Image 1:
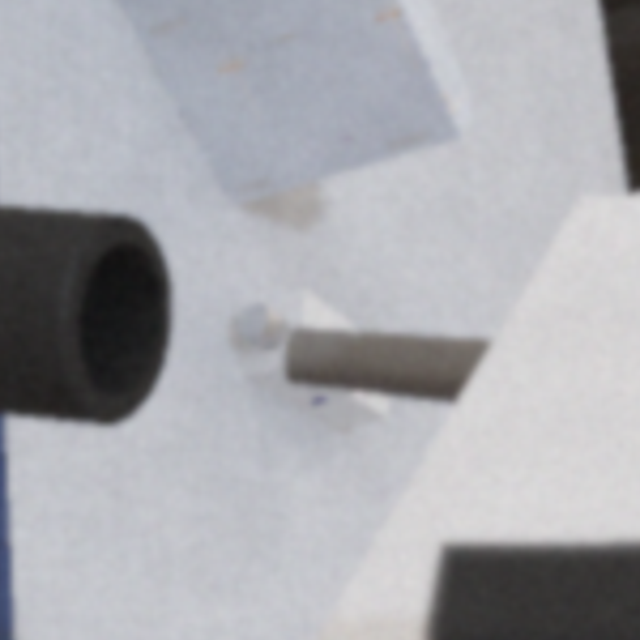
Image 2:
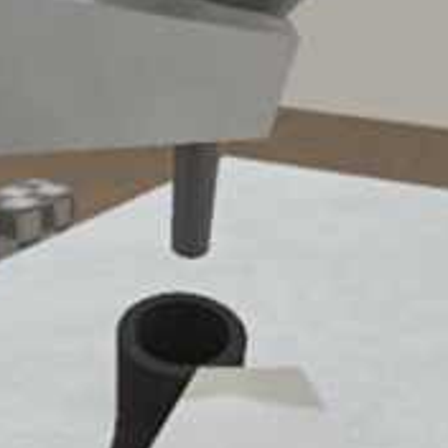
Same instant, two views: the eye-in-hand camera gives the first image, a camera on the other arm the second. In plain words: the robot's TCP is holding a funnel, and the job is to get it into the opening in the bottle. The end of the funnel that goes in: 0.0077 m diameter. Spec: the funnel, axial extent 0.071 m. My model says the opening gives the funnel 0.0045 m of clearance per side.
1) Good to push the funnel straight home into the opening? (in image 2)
Yes. It's lined up and straight, so push it straight in.
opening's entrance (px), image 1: (122, 320)
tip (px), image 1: (296, 355)
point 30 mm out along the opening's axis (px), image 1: (392, 345)
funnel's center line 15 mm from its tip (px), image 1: (433, 368)
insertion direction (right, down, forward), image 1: [-0.98, -0.09, 0.18]
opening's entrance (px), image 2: (182, 332)
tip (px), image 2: (189, 247)
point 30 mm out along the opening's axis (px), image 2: (193, 180)
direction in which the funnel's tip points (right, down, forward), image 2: [-0.09, 0.65, 0.76]
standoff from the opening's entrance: 19 mm
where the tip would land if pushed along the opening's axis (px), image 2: (183, 340)
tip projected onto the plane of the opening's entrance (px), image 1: (125, 339)
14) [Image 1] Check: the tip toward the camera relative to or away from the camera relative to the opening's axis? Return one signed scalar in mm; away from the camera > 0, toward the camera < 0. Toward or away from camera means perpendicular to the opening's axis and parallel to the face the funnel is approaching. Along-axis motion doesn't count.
1
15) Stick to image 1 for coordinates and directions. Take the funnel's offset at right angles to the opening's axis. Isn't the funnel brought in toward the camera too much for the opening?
No
